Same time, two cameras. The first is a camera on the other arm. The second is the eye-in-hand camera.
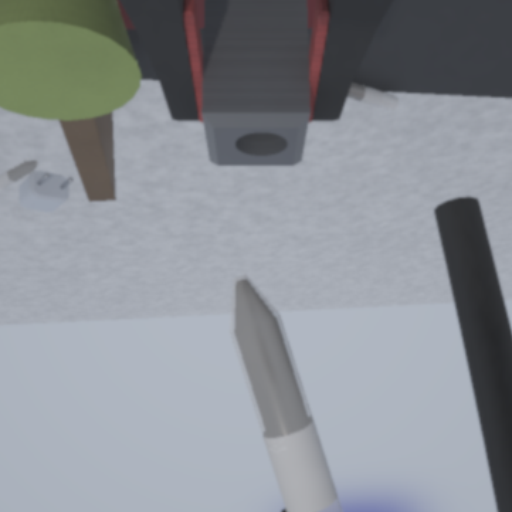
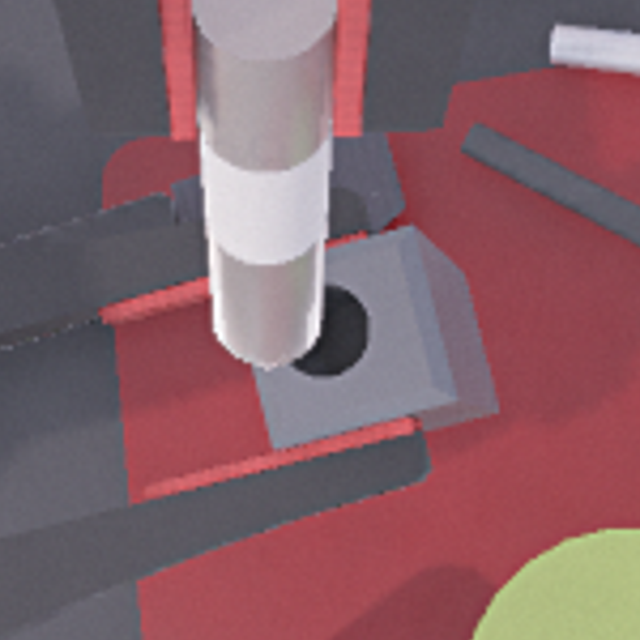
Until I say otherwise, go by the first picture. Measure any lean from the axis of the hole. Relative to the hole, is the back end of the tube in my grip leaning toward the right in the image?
Yes
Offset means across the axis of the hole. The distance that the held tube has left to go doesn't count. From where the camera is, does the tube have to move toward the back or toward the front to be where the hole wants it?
back
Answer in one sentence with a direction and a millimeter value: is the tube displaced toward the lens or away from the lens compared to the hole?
It is displaced 1.7 mm toward the lens.
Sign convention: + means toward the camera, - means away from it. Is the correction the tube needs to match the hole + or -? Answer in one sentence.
The correction is -.
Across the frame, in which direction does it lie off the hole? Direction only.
left
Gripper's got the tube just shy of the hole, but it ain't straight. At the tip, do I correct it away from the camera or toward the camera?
Away
